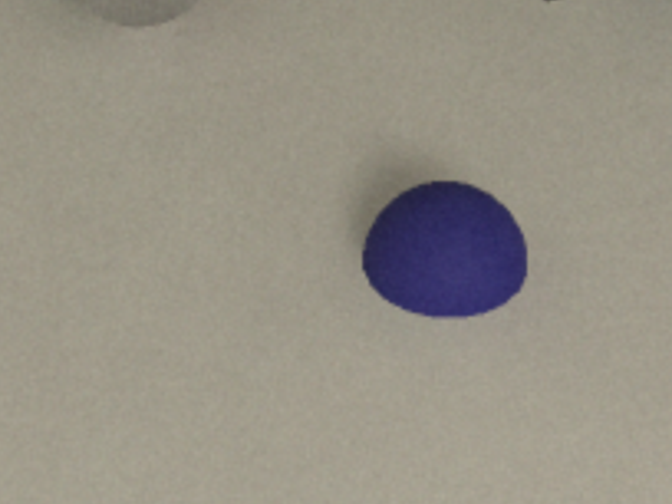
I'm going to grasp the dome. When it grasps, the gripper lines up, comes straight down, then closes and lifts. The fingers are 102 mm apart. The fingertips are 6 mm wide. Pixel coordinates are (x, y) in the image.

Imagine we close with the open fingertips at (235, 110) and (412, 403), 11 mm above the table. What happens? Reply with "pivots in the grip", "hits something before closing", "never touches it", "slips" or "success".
never touches it
